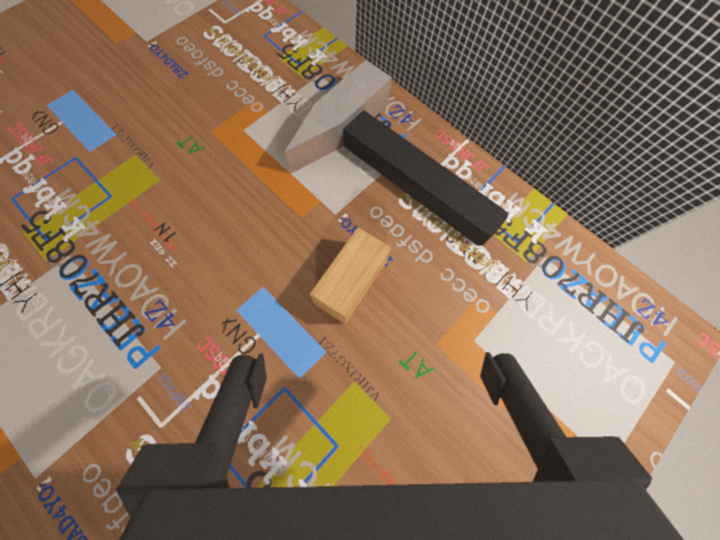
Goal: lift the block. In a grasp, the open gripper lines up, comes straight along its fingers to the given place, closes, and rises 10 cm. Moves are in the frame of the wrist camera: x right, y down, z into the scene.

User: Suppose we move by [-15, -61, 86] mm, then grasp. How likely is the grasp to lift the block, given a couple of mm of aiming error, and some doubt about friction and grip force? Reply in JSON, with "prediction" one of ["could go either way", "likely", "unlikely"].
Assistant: {"prediction": "unlikely"}

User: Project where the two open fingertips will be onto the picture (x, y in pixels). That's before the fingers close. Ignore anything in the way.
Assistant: [278, 245] and [417, 246]

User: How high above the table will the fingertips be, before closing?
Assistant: 46 mm

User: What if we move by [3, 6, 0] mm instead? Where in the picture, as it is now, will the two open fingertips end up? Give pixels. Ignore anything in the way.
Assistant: [271, 379] and [488, 377]

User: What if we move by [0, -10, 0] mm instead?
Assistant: [265, 344] and [482, 342]

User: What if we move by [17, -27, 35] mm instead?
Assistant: [313, 297] and [488, 297]

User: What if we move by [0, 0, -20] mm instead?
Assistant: [251, 380] and [500, 377]
